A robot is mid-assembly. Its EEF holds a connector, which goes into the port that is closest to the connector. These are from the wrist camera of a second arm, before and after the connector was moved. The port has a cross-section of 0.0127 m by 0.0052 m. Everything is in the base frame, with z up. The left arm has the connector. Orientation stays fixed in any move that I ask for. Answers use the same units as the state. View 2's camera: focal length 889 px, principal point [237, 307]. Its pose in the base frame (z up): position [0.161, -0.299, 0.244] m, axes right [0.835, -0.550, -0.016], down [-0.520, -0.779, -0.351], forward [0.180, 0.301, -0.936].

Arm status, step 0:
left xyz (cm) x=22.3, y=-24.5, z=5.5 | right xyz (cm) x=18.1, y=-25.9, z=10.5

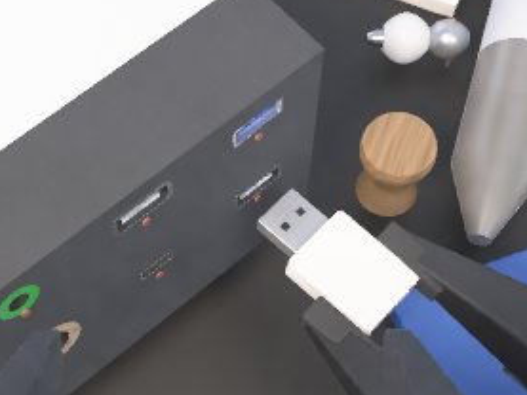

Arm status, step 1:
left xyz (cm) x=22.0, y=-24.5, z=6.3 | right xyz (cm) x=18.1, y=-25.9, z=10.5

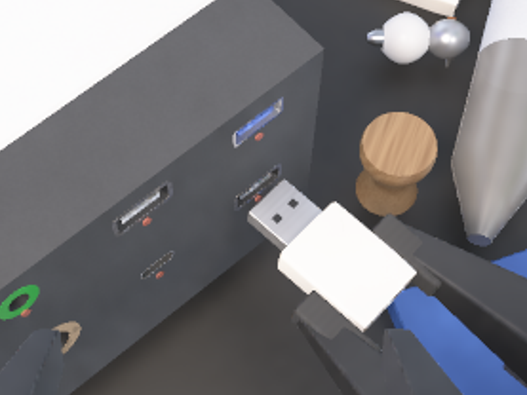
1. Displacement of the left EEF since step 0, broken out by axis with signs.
x=-0.3, y=0.0, z=0.8
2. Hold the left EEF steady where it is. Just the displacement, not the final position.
x=0.0, y=0.0, z=0.0
